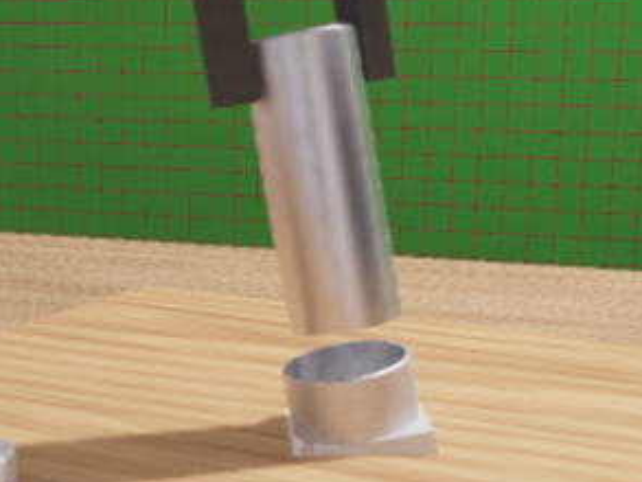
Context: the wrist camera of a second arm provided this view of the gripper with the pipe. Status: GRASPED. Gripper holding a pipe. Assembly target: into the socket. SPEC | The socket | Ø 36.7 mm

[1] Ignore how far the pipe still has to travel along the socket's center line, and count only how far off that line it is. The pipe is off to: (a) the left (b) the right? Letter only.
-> b
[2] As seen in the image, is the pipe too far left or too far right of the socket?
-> Too far right
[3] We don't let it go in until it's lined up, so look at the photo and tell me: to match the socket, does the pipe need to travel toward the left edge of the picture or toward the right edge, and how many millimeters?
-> Toward the left edge, 2.0 mm
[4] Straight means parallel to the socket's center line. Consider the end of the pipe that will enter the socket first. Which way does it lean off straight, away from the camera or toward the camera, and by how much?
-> Toward the camera, 4°
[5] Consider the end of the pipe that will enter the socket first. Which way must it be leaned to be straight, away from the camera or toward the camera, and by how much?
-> Away from the camera, 4°
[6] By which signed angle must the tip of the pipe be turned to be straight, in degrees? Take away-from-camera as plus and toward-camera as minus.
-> +4°
